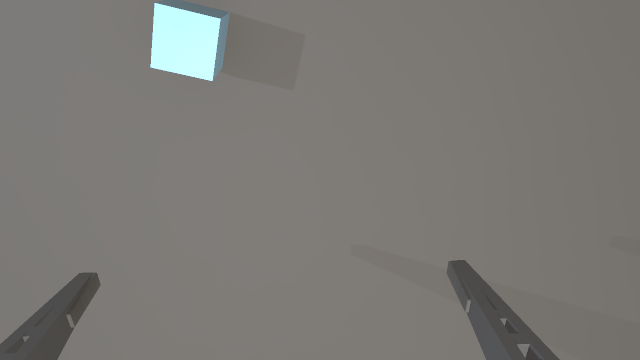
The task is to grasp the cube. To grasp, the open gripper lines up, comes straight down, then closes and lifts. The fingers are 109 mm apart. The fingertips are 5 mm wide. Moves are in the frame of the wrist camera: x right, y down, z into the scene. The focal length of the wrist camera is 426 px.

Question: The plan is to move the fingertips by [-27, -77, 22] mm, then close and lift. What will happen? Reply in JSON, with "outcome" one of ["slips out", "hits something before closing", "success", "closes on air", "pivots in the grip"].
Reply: {"outcome": "success"}
